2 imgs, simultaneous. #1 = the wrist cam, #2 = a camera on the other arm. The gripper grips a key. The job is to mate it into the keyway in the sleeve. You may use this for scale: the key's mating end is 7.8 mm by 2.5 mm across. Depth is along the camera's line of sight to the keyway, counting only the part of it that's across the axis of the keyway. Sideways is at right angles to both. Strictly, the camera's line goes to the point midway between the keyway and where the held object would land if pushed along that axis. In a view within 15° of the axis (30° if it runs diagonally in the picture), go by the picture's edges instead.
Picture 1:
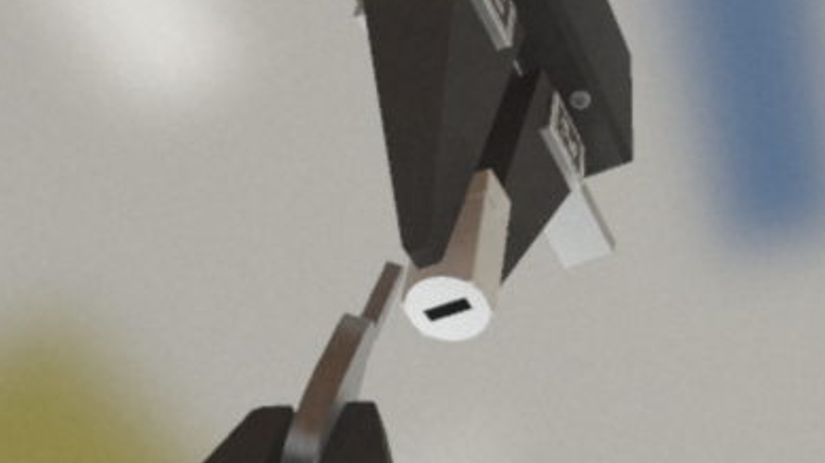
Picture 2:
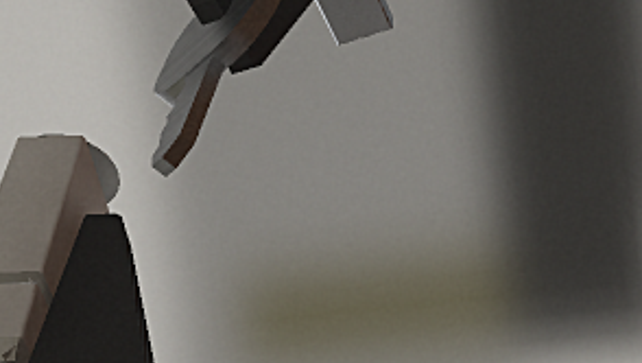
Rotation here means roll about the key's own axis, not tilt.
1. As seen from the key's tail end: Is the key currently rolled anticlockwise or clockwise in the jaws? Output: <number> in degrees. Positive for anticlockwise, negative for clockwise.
-24
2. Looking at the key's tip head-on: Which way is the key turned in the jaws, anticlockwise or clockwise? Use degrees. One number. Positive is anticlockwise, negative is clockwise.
24
